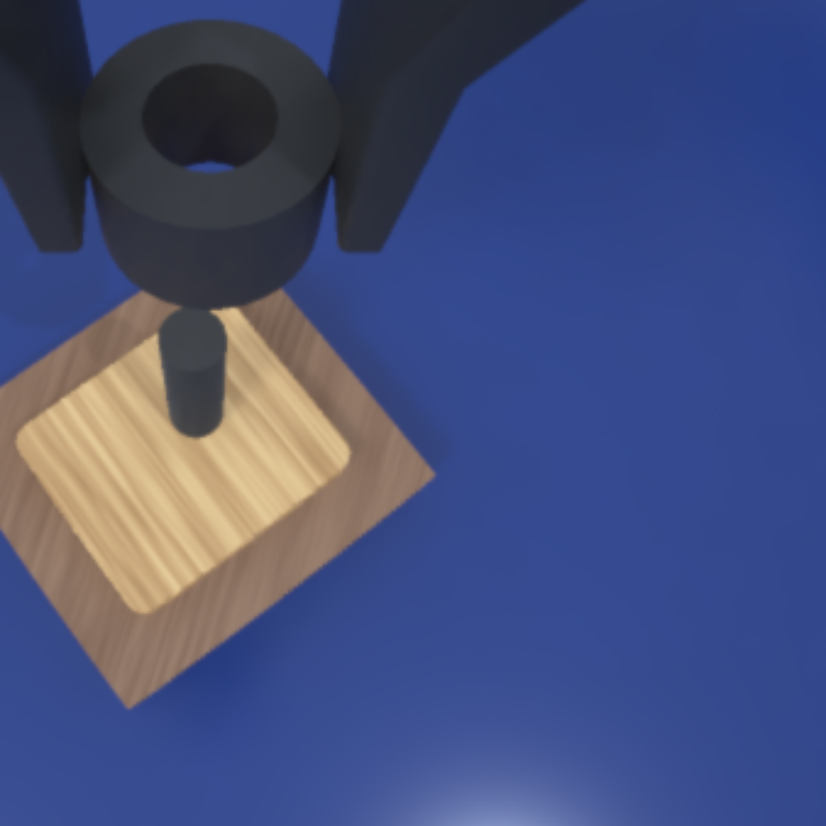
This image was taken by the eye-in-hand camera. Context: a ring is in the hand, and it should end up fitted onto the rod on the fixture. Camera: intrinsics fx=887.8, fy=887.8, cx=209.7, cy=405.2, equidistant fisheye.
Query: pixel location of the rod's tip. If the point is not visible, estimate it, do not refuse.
(192, 338)
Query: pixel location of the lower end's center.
(210, 210)
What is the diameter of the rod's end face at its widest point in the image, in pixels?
69 px
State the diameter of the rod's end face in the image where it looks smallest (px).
64 px
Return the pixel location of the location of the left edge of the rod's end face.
(157, 339)
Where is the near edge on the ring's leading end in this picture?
(213, 311)
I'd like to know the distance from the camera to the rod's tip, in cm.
14.5 cm
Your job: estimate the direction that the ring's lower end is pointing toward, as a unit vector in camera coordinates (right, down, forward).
[0.00, 0.30, 0.96]
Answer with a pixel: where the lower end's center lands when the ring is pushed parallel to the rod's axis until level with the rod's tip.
(210, 321)
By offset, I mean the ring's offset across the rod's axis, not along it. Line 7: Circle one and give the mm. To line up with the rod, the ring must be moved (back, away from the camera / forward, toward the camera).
Forward, toward the camera, 3 mm
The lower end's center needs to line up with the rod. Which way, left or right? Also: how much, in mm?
Left, 3 mm
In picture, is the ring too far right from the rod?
Yes
